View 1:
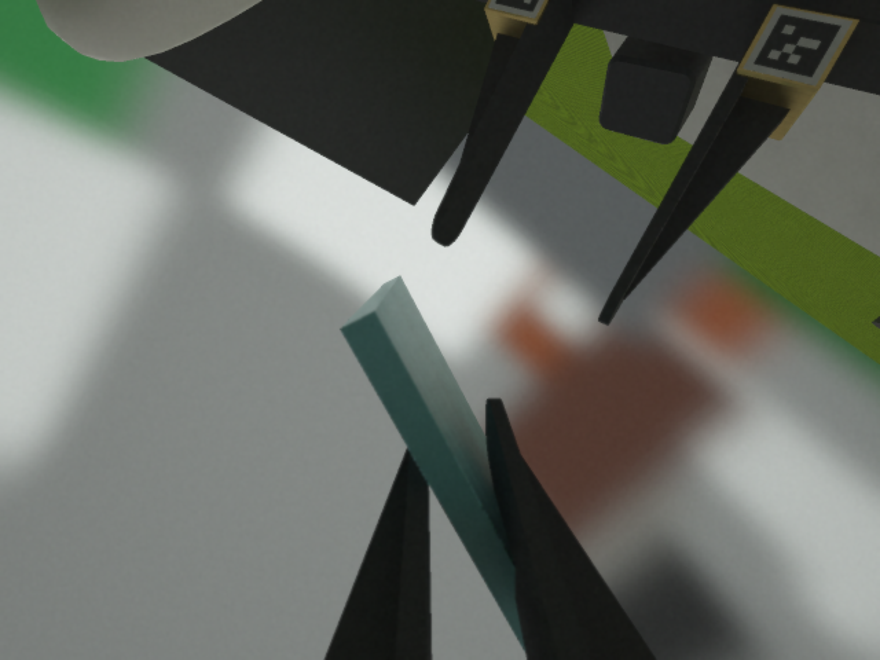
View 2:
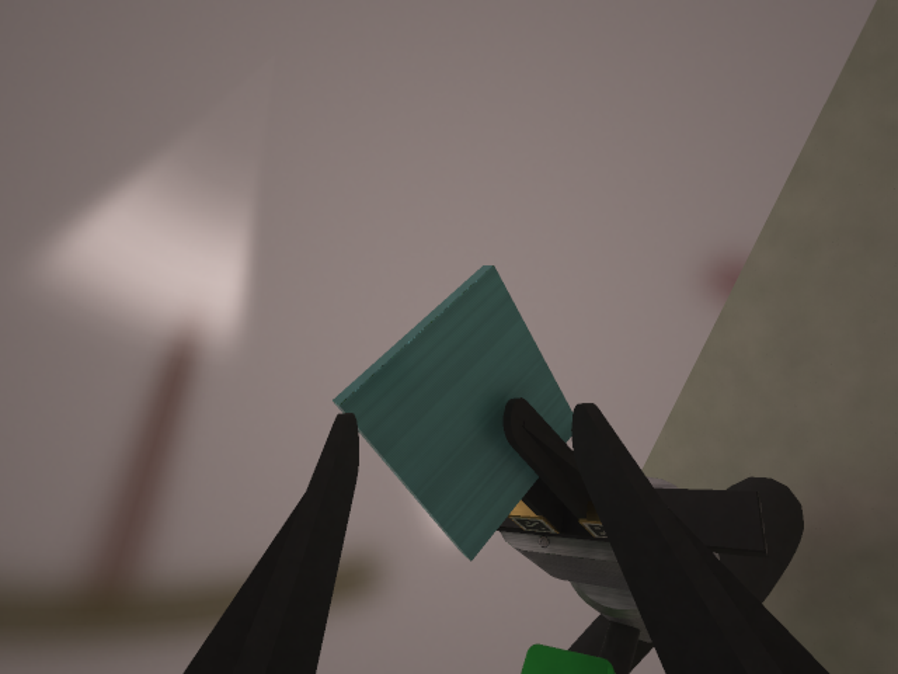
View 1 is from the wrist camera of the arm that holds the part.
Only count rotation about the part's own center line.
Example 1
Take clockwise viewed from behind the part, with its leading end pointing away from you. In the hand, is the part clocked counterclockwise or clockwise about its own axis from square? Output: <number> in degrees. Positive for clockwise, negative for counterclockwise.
-25.2
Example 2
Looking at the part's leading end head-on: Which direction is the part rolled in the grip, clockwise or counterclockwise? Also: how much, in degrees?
clockwise, 25.2 deg
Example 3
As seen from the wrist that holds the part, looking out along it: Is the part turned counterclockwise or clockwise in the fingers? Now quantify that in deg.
counterclockwise, 25.2 deg
